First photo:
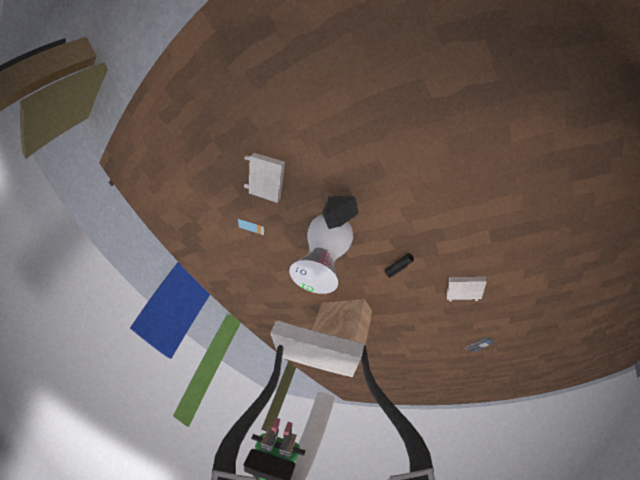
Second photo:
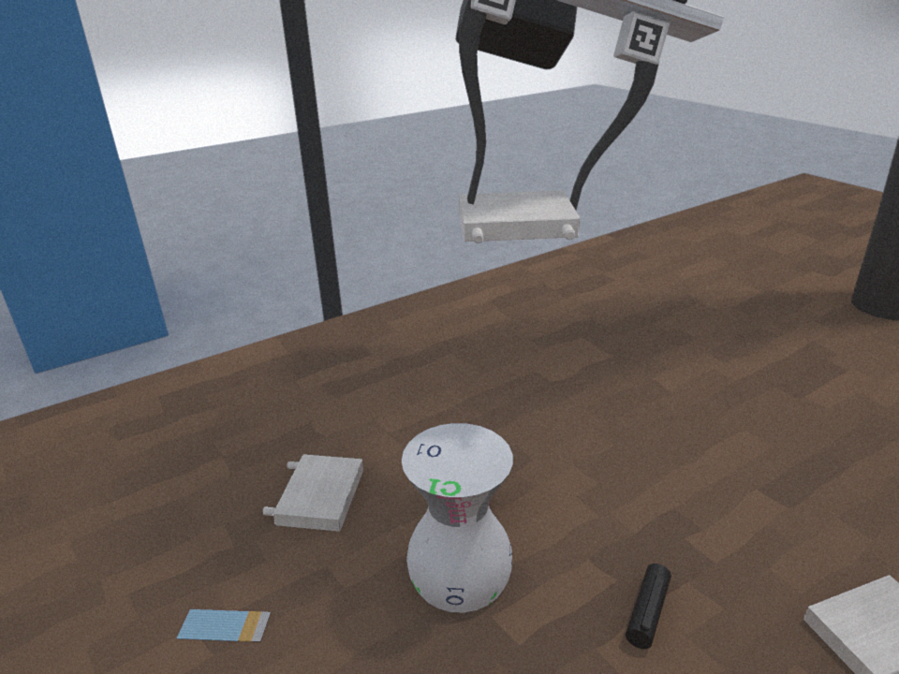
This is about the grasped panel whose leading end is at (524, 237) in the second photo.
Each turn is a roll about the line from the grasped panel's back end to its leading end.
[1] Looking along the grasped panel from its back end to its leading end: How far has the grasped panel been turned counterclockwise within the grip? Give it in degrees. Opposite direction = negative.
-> -17
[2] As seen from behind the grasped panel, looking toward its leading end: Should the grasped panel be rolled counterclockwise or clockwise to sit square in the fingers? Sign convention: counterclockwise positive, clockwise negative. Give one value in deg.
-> +17
